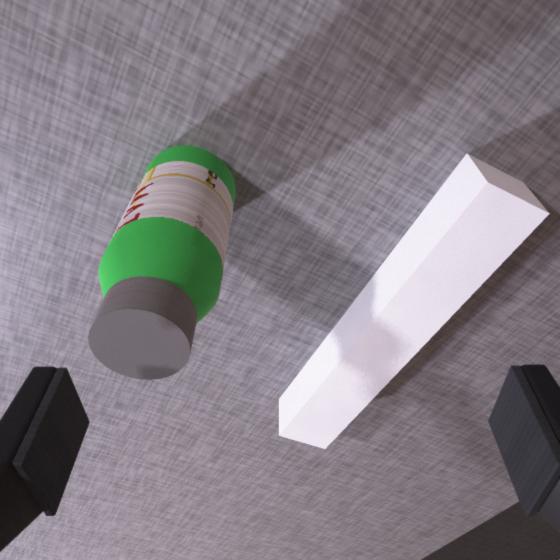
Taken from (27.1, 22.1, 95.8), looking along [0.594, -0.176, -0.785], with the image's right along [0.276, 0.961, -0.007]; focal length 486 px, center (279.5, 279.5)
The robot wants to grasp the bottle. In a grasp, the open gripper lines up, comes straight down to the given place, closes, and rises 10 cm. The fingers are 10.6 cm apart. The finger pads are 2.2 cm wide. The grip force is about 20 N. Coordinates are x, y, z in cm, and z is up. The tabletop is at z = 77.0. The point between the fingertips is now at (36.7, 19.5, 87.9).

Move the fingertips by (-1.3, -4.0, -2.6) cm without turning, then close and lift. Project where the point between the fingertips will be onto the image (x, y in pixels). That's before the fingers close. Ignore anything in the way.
(144, 320)

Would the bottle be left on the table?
No

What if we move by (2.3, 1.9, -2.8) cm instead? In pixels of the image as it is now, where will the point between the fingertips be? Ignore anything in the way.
(362, 358)

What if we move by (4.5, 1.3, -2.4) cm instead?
(357, 412)

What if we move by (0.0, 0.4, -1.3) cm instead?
(300, 353)

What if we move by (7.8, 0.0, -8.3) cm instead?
(329, 355)
